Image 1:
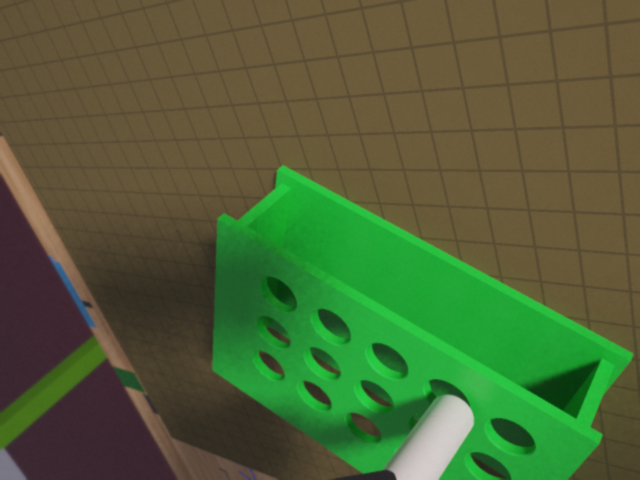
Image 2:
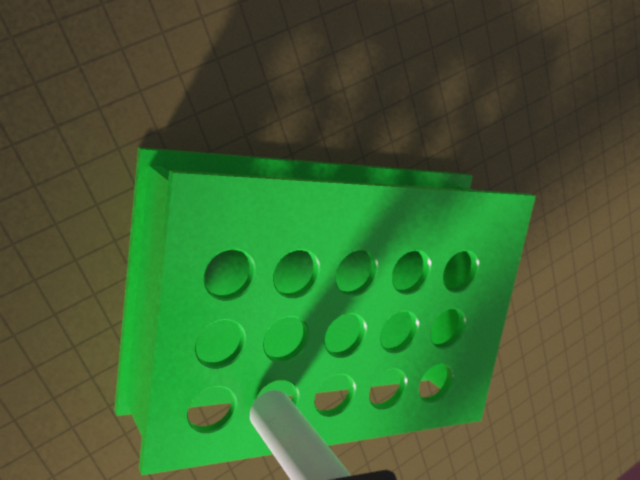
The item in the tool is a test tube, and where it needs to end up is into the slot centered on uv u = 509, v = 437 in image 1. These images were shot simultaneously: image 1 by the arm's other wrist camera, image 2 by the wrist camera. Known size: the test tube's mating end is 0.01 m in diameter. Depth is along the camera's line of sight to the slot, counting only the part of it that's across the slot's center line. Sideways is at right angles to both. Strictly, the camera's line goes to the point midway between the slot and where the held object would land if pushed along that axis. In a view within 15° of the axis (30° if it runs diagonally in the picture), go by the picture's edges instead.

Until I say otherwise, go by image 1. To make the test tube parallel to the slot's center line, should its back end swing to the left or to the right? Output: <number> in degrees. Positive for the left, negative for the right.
-3
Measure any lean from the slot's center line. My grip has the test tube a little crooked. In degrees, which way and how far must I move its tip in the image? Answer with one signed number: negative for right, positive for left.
3°
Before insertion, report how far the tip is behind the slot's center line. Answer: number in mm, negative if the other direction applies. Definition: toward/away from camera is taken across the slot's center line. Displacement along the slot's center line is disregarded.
-0.2
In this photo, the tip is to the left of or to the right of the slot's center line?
left
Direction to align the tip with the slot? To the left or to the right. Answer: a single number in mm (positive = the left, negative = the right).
-12.8
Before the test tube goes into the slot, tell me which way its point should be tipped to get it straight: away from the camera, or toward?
Toward
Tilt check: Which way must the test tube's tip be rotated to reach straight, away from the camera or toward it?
The tip must be rotated 6° toward the camera.
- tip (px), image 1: (454, 411)
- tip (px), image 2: (268, 406)
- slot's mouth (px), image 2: (212, 409)
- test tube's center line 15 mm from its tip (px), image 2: (299, 448)
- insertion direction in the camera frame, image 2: [-0.47, -0.29, 0.84]
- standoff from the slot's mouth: 1.7 mm
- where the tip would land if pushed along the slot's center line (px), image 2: (265, 403)
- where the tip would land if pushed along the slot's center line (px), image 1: (457, 406)
